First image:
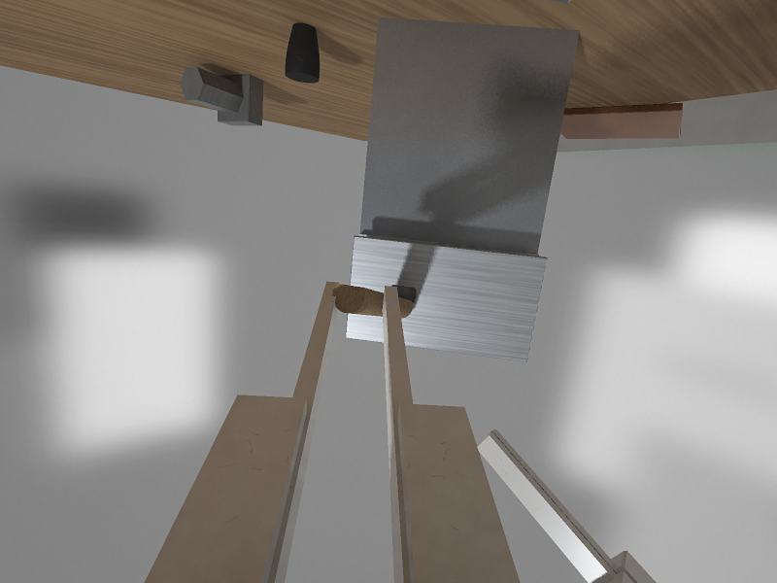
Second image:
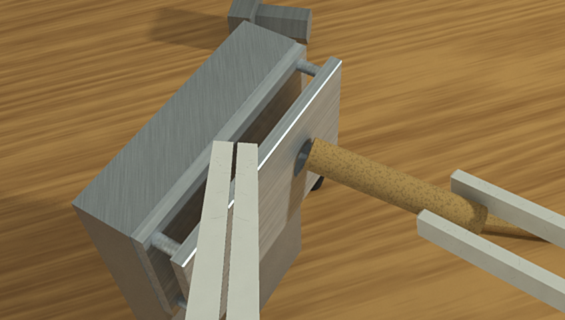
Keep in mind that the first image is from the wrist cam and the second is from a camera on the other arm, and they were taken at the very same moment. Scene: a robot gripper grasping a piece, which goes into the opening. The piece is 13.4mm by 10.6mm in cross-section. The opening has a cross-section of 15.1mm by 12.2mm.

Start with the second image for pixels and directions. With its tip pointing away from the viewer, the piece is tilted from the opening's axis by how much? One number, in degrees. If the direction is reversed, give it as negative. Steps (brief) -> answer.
If it were straight, the piece would be seen about 72° from end-on
It's seen about 93° from end-on
Its back end leans 93 - 72 = 21° away from the viewer, so its tip points toward the viewer
So: -21

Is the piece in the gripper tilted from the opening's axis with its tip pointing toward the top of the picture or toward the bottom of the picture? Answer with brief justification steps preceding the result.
Tip at (309, 152)
50 mm back along its center line: (425, 200)
If it were straight, that would be at (426, 206)
The difference has a component of 6.3 px toward the top of the picture
At about 2.61 px/mm, that's 6.3 / 2.61 = 2.4 mm
Its back end leans asin(2.4 / 50) = 3° that way, so its tip points toward the bottom of the picture
So: down

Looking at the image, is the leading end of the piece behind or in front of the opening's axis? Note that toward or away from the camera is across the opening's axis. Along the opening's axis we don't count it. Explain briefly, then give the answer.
The second image: tip at (309, 152), opening at (303, 159)
The first image: tip at (400, 306), opening at (402, 294)
Let g be the gap along the axis, d the offset away from the second image's camera, and s the offset downward in the second image
s ≈ -3.5 mm
In the second image it looks 0.7 mm out along the axis: 0.95 g + 0.31 d = 0.7
In the first image it looks 6.5 mm out along the axis: 0.23 g - 0.7 d - 0.68 s = 6.5
Solving: g = 2.4 mm, d = -5.1 mm
So: in front

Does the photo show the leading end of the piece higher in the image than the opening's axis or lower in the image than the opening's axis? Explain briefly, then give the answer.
Tip at (309, 152), opening at (303, 159)
Gap along the axis ≈ 2.4 mm
Pushed straight in, it lands at (303, 150)
Its miss has a component of 8.6 px toward the top of the picture
Scale that way ≈ 2.49 px/mm
Offset = 8.6 / 2.49 = 3.5 mm
So: higher
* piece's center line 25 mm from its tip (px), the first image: (387, 303)
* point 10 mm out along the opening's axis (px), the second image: (325, 169)
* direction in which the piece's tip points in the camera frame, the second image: [-0.93, -0.38, 0.00]
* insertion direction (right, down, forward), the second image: [-0.85, -0.40, 0.35]
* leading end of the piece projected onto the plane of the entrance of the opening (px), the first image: (401, 305)

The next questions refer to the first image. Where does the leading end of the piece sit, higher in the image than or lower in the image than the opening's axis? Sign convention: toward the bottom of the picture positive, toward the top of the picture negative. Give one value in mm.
6.1

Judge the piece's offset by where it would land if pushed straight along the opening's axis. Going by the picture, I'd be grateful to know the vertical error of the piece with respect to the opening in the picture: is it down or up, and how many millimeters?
Down, 6.1 mm
